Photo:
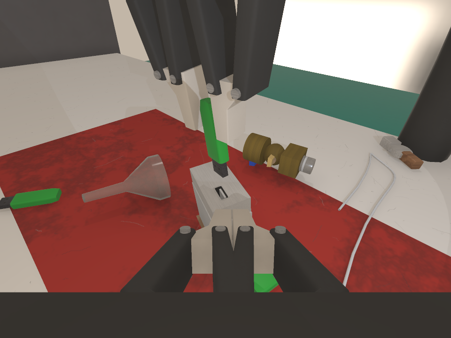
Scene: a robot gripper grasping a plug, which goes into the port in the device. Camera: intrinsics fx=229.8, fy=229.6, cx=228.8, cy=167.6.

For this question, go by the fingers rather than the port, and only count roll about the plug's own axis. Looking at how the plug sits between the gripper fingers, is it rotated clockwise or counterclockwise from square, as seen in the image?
Clockwise

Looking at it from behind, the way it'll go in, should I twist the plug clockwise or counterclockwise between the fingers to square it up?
counterclockwise

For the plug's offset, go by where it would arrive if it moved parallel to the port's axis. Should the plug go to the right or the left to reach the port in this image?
The left

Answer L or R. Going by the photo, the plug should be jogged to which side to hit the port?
L

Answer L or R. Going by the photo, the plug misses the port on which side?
R

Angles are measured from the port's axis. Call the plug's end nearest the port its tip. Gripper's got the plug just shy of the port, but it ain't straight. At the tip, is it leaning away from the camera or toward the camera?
Toward

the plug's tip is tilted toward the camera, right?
yes

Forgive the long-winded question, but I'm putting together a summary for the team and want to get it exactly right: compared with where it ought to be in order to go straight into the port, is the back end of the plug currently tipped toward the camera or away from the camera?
Away

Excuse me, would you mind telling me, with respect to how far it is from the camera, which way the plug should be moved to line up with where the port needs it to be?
Nearer the camera

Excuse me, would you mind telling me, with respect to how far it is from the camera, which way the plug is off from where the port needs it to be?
Too far from the camera

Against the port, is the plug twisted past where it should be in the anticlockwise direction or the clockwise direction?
anticlockwise

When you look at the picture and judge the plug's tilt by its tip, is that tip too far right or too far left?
The tip is too far right.

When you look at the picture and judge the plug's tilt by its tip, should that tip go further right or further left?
The tip should go further left.
